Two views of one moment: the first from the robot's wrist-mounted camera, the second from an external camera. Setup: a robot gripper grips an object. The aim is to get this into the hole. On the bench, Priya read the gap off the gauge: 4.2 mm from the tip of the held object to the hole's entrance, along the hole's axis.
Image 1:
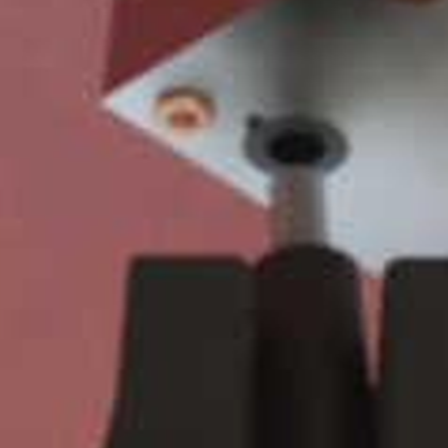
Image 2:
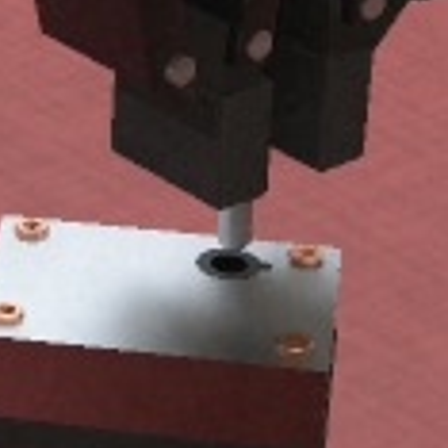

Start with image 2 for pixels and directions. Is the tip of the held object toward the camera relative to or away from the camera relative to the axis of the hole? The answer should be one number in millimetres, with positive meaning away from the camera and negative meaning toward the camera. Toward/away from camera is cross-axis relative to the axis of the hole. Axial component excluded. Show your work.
Image 2: tip at (234, 244), hole at (228, 264)
Image 1: tip at (295, 177), hole at (295, 148)
Let g be the gap along the axis, d the offset away from image 2's camera, and s the offset to the right in image 2
s ≈ 0.6 mm
In image 2 it looks 3.3 mm out along the axis: 0.87 g + 0.49 d = 3.3
In image 1 it looks 0.1 mm across the axis (right is positive): -0.69 d - 0.72 s = 0.1
Solving: g = 4.2 mm, d = -0.8 mm
Answer: -0.8
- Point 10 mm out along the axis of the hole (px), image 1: (293, 234)
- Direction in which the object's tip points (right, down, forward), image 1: [-0.08, -0.81, 0.58]
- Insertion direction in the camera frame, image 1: [0.01, -0.82, 0.58]
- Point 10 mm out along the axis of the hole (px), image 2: (233, 209)
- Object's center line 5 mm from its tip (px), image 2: (234, 217)
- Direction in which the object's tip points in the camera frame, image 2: [0.09, 0.85, 0.52]
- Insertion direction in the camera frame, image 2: [0.02, 0.88, 0.48]
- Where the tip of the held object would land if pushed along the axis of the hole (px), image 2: (232, 266)
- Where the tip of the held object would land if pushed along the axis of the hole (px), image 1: (296, 142)
